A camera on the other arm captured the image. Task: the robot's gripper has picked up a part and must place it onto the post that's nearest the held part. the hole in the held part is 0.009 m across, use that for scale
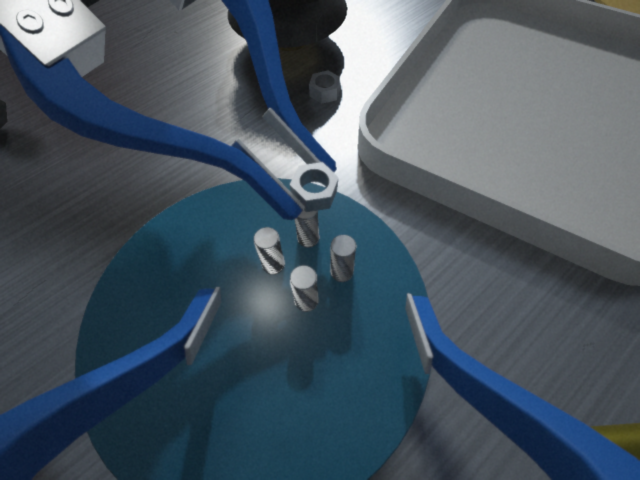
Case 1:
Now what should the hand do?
Tilt the part's back end 2° to the left, pivoting on its lower end. Move the part 3.1 mm to the left and 2.2 mm toward the viewer. Then slide it straight on.
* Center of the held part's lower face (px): (314, 193)
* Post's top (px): (305, 209)
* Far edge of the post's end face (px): (304, 199)
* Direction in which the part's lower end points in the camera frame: [-0.02, 0.47, 0.88]
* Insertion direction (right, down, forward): [0.03, 0.50, 0.87]
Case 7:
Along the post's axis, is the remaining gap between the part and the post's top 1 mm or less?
No
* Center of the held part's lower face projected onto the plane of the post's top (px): (314, 202)
